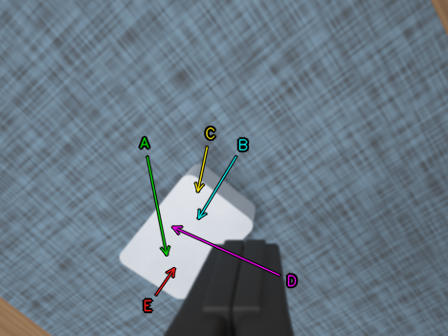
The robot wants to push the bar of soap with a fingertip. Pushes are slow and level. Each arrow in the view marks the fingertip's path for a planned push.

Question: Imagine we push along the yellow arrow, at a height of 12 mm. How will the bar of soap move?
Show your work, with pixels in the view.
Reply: The push goes from (207, 146) to (197, 191).
In the view, it goes mostly down.
The center of mass is at (189, 233).
The push's line passes through the center of mass.
Pushing down, through the center of mass, slides it with almost no turn.
Answer: It slides along with almost no turn.
